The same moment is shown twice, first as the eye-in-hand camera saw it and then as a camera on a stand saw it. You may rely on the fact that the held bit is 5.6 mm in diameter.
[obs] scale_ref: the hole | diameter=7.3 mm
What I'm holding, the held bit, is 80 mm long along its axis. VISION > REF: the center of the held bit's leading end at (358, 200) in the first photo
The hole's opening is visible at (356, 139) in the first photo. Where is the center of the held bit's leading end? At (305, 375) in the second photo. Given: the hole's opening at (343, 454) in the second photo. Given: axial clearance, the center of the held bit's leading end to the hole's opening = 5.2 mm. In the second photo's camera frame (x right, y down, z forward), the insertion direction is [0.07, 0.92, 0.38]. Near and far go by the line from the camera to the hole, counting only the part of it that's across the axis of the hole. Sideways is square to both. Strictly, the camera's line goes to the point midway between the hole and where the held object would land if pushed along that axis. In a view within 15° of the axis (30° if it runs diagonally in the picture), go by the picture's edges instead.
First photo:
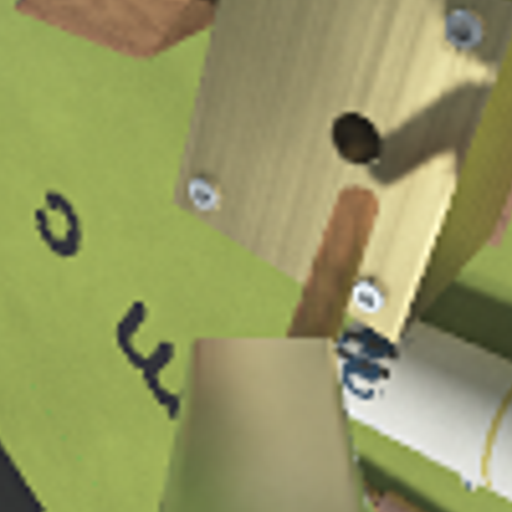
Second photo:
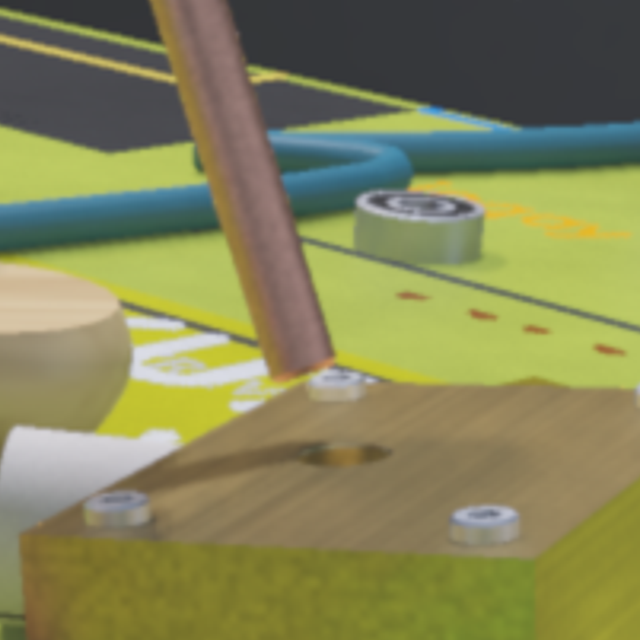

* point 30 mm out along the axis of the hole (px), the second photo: (326, 55)
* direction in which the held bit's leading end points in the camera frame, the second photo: [0.31, 0.94, 0.14]
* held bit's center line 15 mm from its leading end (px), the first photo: (331, 280)
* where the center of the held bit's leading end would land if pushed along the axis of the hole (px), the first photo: (378, 183)
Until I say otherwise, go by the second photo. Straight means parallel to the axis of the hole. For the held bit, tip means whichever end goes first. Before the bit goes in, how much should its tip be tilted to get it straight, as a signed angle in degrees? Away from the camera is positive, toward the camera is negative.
+12.7°
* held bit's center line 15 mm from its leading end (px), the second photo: (247, 190)
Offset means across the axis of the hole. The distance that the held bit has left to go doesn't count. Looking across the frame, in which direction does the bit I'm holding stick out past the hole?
To the left.
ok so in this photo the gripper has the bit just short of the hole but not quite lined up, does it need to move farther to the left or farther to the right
farther to the right
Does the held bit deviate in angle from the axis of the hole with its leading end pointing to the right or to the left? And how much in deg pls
14.9 degrees right
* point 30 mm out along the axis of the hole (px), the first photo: (224, 241)
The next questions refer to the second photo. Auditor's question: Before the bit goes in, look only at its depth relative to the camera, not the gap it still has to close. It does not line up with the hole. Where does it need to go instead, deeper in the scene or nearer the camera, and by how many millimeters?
Nearer the camera, 5.9 mm
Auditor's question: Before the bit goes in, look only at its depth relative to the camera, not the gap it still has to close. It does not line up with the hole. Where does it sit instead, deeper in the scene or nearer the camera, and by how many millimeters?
Deeper in the scene, 5.9 mm
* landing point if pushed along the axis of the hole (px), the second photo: (308, 440)
